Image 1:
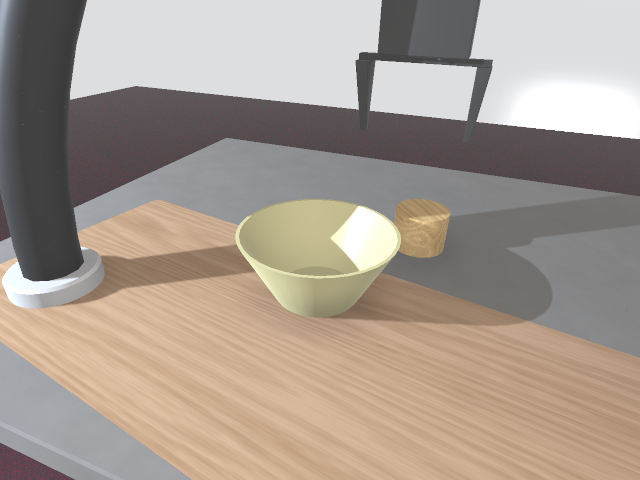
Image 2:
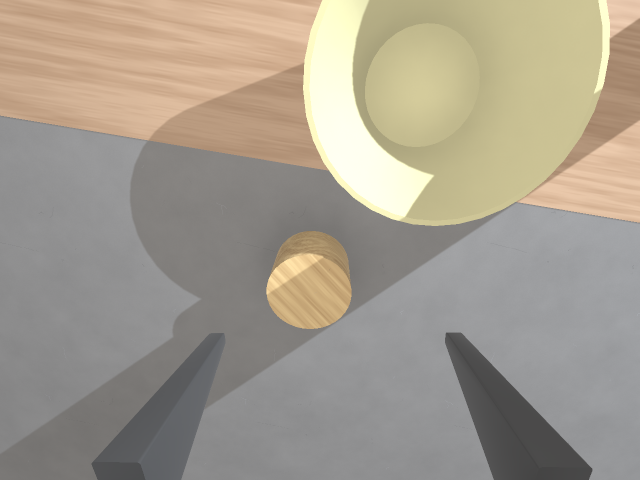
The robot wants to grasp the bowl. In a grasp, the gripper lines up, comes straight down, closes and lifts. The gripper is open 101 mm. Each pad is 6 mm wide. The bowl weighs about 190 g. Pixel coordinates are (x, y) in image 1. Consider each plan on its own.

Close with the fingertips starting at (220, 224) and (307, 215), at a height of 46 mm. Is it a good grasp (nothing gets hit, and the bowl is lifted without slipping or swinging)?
No.

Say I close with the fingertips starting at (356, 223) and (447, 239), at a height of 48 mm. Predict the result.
A finger hits the bowl on the way in.
